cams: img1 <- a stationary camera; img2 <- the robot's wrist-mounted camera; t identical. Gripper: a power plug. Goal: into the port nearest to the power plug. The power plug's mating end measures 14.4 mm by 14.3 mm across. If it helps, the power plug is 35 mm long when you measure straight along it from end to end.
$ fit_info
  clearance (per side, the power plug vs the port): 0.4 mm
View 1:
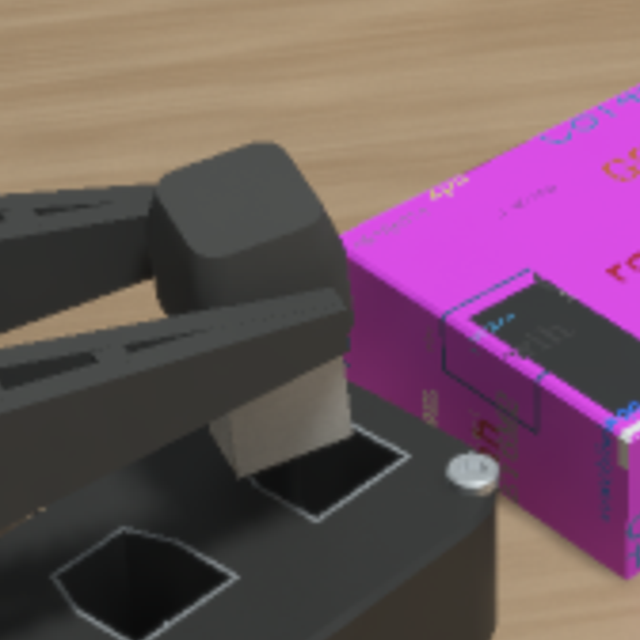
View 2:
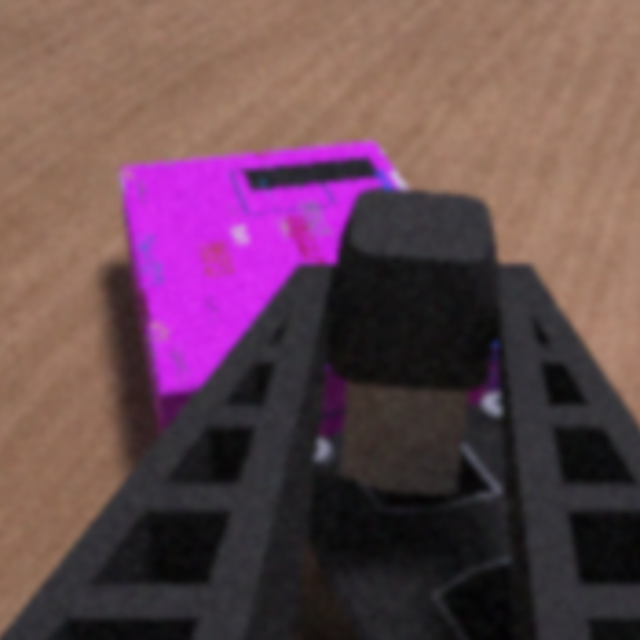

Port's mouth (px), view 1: (313, 460)
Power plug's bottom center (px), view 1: (271, 418)
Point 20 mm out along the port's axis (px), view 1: (307, 324)
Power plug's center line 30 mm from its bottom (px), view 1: (243, 230)
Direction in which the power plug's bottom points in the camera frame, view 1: [0.04, 0.70, 0.72]
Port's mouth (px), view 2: (421, 474)
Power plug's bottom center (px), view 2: (399, 455)
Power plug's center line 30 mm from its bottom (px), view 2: (418, 258)
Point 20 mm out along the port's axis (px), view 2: (420, 344)
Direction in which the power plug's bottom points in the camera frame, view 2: [-0.09, 0.83, 0.55]
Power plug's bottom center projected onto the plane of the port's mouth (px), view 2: (400, 491)
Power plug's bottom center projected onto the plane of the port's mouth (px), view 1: (273, 456)
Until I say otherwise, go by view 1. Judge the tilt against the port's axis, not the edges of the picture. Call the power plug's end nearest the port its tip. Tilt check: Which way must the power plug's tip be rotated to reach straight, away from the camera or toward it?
The tip must be rotated 7° toward the camera.
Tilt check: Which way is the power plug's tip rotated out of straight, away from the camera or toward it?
The tip is rotated 7° away from the camera.
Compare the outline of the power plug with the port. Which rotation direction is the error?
Clockwise
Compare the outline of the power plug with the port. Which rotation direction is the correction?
Counterclockwise
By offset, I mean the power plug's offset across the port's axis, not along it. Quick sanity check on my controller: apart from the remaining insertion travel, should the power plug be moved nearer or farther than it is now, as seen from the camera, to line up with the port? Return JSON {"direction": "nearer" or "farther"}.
{"direction": "nearer"}
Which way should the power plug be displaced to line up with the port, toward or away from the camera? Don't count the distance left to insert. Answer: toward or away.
toward
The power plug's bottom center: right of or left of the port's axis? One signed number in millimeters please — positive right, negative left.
-4.6
